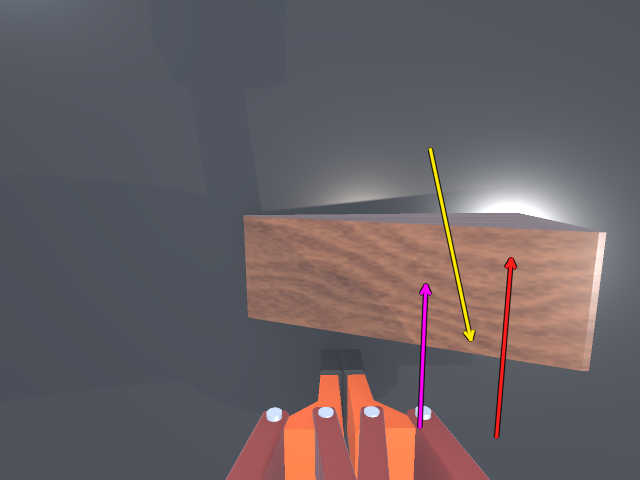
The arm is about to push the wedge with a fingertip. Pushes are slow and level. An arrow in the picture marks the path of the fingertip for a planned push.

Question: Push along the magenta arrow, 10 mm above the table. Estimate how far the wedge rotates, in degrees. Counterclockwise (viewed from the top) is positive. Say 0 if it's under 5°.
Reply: 0
